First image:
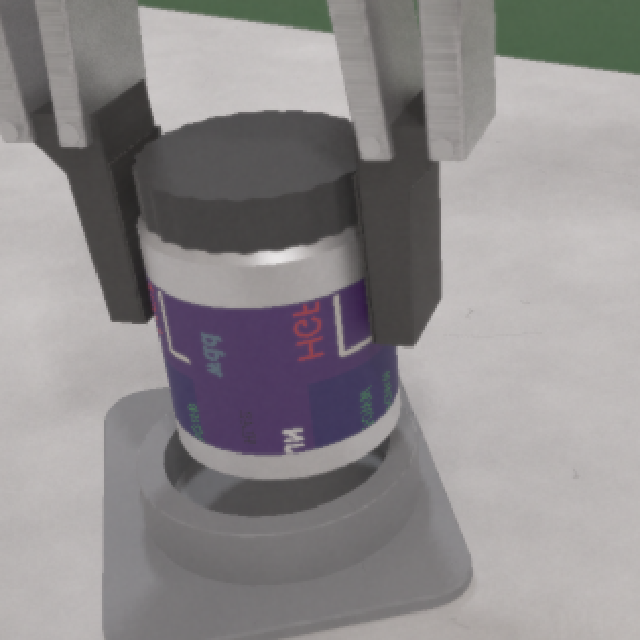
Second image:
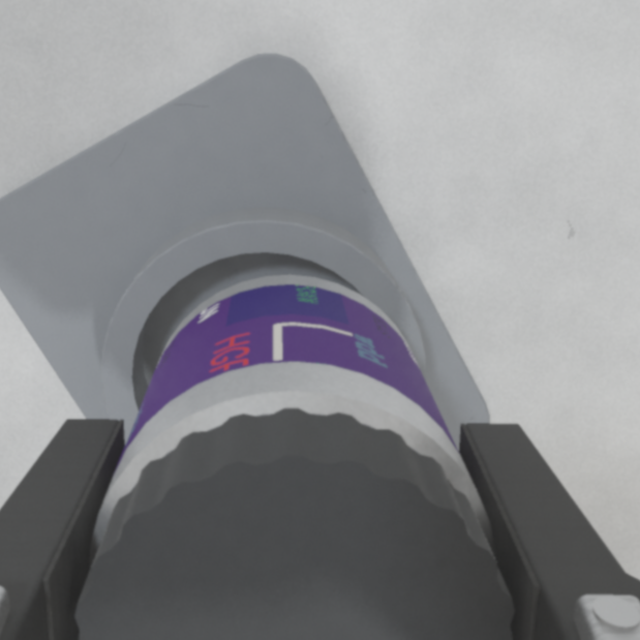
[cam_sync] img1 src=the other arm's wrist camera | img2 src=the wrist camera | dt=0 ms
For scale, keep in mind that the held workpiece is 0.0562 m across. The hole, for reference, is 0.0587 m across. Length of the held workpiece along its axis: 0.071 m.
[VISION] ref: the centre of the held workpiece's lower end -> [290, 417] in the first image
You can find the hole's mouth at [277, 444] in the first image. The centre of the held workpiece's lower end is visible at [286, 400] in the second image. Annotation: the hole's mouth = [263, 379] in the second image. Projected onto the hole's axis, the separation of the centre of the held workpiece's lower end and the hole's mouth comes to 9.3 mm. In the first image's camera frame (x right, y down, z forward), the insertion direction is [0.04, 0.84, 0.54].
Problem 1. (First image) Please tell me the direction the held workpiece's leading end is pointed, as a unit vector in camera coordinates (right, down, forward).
[0.04, 0.84, 0.54]
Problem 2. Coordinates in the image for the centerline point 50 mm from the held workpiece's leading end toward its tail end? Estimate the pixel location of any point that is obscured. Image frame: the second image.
[291, 547]
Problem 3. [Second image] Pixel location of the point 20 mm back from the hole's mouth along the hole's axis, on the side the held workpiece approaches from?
[261, 421]
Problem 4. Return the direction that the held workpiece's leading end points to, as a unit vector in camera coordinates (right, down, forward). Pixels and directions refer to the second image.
[0.00, -0.23, 0.97]
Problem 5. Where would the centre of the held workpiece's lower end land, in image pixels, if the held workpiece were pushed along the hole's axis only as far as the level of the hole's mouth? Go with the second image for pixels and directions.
[286, 382]
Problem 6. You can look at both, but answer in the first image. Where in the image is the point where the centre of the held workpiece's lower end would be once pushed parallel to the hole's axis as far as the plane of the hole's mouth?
[294, 447]
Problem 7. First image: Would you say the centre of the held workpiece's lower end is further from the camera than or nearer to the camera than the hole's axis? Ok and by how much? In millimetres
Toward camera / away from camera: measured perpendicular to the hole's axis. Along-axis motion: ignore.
nearer, 3 mm
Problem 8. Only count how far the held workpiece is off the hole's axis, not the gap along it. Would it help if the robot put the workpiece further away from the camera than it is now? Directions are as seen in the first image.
Yes
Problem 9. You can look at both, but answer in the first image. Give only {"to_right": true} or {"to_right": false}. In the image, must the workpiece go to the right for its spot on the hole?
{"to_right": false}
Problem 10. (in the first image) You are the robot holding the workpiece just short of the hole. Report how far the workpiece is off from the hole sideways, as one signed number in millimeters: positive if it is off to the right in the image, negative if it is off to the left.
+4 mm
